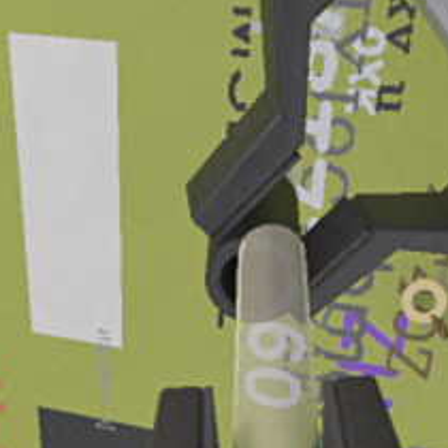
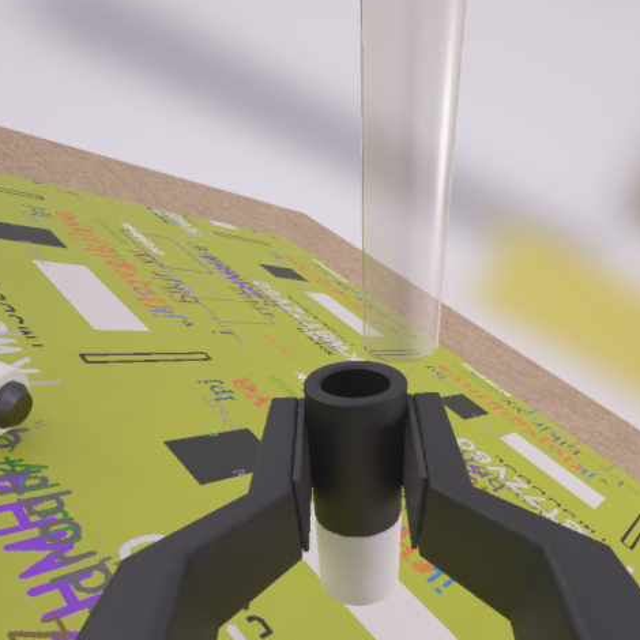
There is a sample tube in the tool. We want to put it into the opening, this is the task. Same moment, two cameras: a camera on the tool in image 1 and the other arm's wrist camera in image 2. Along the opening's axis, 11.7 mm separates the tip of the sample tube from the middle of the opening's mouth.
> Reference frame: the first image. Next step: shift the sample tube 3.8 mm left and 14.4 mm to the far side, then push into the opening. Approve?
Yes. It's already straight, so go ahead.
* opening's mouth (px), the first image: (254, 283)
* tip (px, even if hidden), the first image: (271, 253)
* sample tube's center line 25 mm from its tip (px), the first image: (273, 324)
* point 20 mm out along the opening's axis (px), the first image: (254, 335)
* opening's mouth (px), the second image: (355, 380)
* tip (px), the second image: (399, 349)
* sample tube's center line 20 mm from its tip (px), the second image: (404, 229)
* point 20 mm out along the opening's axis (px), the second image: (353, 285)
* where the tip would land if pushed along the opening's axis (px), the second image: (397, 406)
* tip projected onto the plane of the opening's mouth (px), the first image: (271, 224)
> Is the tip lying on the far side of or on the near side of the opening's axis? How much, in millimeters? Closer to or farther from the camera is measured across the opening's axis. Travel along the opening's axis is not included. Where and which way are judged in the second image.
12.0 mm to the near side
